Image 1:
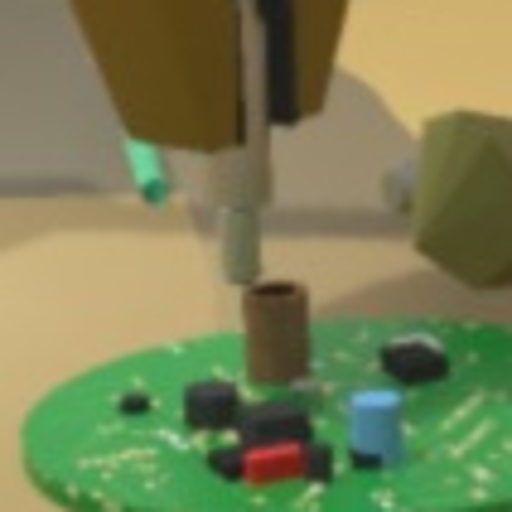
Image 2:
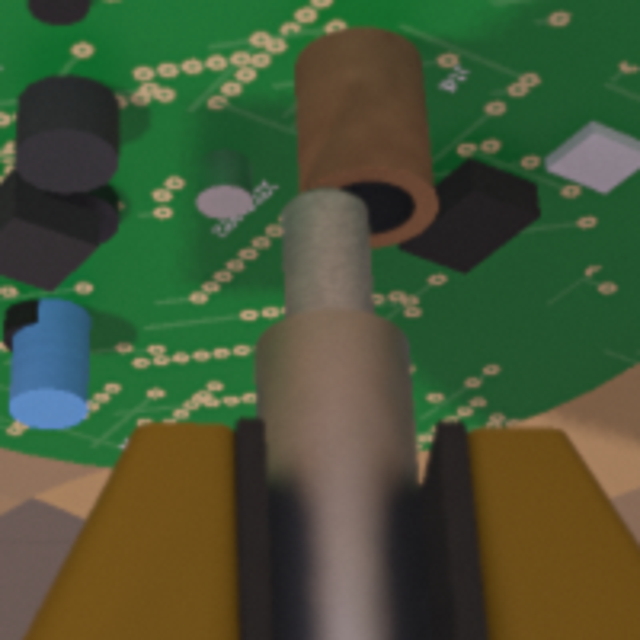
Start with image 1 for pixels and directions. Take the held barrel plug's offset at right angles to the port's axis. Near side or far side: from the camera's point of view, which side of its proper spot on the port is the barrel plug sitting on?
Near side

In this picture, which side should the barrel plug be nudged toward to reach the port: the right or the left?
It should be nudged toward the right.

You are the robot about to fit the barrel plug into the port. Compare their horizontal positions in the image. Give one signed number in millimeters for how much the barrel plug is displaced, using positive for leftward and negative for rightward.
+4.2 mm
